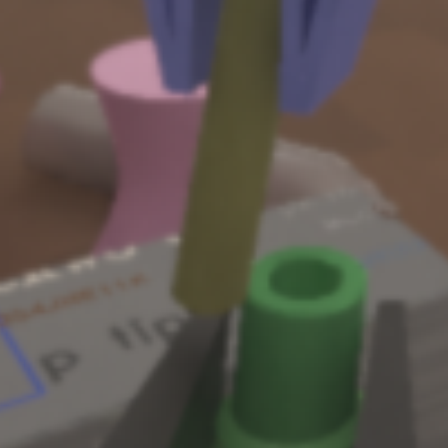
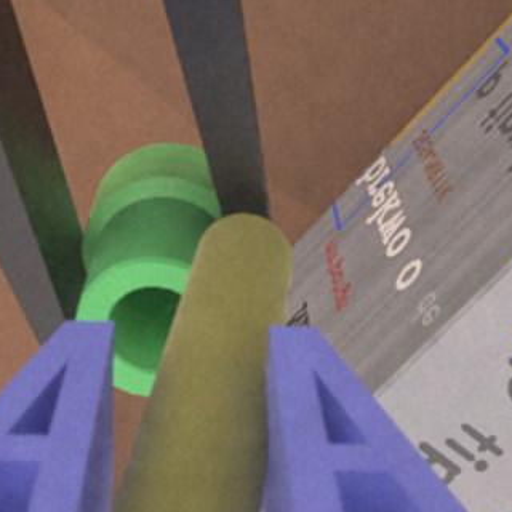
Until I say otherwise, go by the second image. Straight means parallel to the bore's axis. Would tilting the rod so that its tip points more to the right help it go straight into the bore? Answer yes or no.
no

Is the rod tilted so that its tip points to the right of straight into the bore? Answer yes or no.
yes

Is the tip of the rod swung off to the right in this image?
Yes.

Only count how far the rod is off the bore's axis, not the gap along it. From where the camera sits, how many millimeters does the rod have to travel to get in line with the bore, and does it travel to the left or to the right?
8 mm, to the left

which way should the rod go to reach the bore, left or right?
left

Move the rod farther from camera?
Yes

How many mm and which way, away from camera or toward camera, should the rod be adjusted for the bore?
8 mm away from the camera.

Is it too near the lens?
Yes
